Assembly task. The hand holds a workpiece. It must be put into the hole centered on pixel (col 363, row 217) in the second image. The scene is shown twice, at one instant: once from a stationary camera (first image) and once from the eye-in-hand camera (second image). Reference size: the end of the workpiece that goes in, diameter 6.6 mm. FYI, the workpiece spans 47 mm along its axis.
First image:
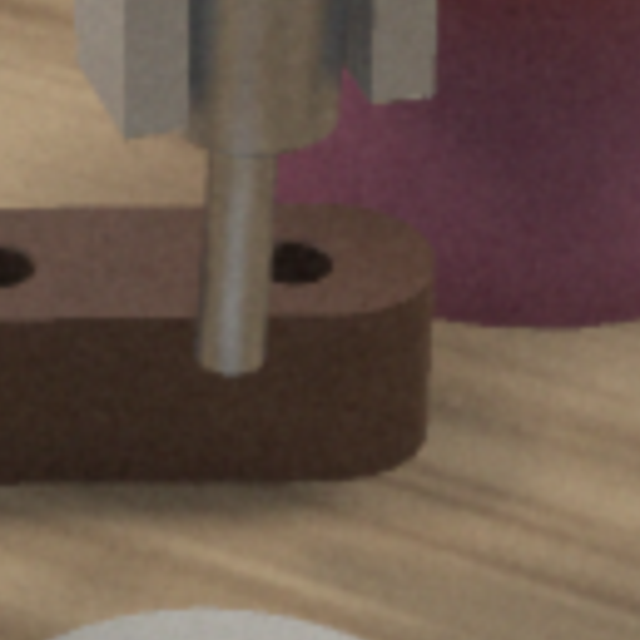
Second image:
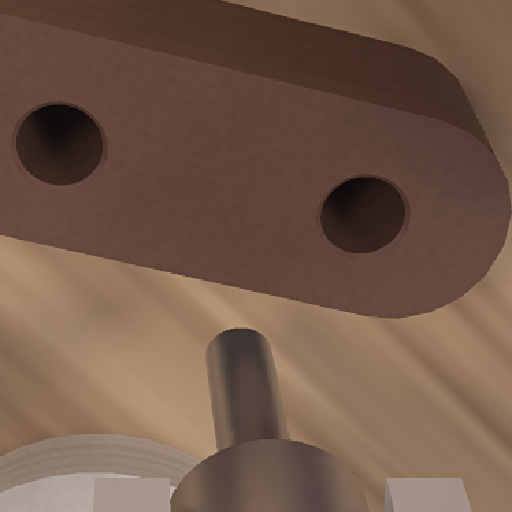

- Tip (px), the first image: (229, 354)
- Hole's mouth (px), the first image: (292, 260)
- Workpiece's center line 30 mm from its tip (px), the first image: (247, 77)
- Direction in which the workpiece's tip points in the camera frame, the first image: [0.03, 0.88, 0.48]
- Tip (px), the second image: (238, 356)
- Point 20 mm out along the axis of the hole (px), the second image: (391, 324)
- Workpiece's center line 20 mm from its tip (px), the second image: (258, 475)
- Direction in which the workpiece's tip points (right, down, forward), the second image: [-0.04, -0.54, 0.84]
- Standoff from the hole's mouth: 0.3 mm
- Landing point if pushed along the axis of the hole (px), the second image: (238, 355)
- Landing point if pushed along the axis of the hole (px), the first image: (229, 357)

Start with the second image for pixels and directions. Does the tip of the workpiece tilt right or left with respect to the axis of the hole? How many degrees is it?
Left, 2°

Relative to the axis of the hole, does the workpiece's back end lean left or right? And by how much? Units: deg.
Right, 2°

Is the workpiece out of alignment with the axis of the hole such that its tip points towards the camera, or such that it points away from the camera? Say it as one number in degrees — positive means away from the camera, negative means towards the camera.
-1

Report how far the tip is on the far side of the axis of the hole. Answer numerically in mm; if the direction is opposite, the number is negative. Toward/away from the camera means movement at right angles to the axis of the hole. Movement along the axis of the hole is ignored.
+12.5

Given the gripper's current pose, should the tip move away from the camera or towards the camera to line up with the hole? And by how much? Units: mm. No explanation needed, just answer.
Towards, 12.5 mm

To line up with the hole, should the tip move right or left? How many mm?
Right, 13.9 mm
